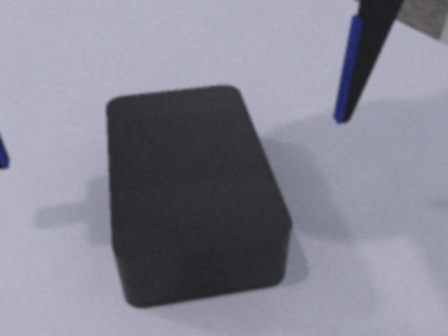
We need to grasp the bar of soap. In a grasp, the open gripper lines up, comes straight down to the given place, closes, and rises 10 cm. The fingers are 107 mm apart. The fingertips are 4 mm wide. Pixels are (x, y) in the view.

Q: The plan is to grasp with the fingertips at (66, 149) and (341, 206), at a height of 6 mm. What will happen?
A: It's held firmly, and lifts cleanly.
